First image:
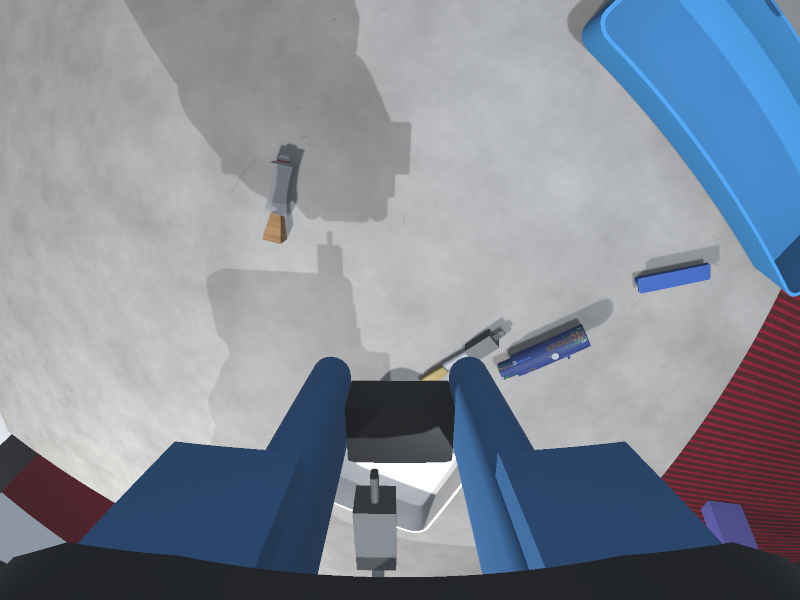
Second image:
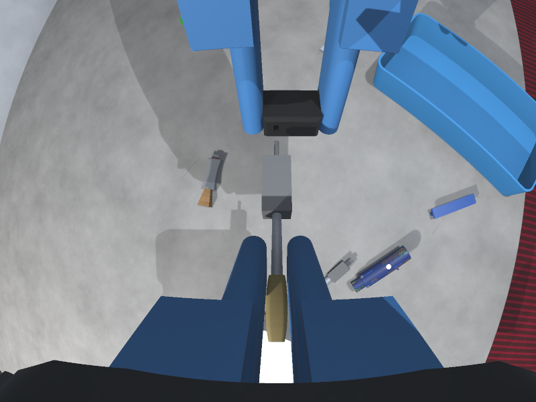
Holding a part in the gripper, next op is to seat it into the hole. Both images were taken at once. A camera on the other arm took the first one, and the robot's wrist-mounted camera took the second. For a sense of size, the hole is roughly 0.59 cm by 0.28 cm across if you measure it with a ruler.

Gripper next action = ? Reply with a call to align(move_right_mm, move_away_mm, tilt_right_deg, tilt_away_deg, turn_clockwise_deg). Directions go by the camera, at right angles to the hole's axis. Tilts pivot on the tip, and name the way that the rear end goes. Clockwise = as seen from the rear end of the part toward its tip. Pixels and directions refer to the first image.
align(0.0, 0.0, 0, 0, 0)
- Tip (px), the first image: (374,473)
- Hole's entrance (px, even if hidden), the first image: (373,450)
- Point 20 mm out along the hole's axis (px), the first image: (375,510)
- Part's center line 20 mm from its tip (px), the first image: (376,529)
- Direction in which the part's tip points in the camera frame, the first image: [0.00, -0.97, -0.23]
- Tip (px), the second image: (276,143)
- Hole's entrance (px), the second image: (276,128)
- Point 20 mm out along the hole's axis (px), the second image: (276,170)
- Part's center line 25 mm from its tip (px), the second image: (276,199)
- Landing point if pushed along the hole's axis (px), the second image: (276,128)
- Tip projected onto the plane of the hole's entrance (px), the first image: (373,450)

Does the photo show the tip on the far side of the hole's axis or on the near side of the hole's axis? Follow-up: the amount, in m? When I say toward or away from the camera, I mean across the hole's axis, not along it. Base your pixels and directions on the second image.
0.000 m
